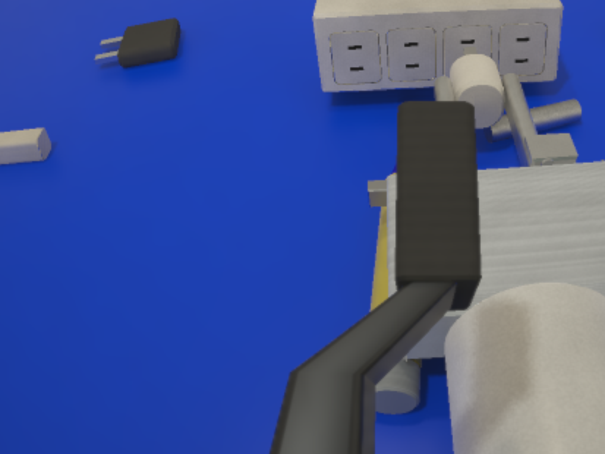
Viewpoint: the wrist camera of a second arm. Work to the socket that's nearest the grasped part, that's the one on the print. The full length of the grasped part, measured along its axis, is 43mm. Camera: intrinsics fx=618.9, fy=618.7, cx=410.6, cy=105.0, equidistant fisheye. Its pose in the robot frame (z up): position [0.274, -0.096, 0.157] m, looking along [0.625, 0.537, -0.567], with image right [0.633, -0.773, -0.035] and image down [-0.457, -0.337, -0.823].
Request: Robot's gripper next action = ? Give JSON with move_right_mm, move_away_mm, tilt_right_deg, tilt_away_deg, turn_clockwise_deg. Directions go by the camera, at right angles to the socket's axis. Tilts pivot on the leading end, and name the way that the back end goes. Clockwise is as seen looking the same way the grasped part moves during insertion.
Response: {"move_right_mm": 0.1, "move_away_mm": 0.0, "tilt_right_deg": 0, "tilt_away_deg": 0, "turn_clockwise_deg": 0}

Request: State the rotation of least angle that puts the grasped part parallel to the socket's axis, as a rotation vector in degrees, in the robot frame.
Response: [0, 0, 0]

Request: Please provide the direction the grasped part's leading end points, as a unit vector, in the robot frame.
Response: [0.75, 0.66, 0.00]

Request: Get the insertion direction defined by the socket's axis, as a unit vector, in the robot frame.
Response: [0.75, 0.66, 0.00]
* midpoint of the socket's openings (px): (467, 52)
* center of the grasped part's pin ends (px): (468, 59)
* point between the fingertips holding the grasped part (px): (476, 87)
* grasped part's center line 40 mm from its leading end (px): (479, 103)
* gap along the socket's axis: 6.4 mm
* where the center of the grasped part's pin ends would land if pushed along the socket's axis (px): (467, 52)
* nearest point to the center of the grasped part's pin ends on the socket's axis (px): (469, 58)
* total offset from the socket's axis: 0.1 mm
